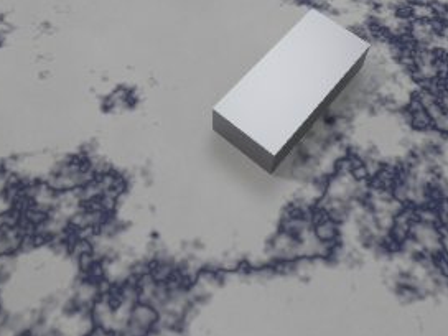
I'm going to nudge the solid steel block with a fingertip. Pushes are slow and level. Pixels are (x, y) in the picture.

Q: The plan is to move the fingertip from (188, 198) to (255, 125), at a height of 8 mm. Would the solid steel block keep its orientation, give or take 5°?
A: Yes.
